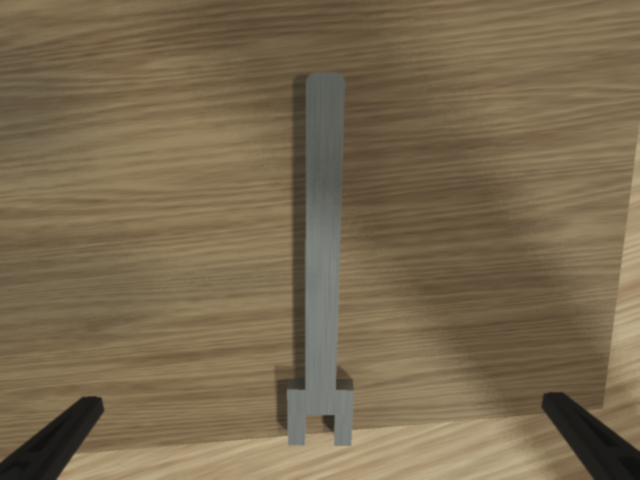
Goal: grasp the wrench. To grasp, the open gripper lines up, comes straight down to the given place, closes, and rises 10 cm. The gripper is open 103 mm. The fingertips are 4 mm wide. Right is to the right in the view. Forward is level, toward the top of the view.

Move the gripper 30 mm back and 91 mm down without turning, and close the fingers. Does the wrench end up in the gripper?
Yes.
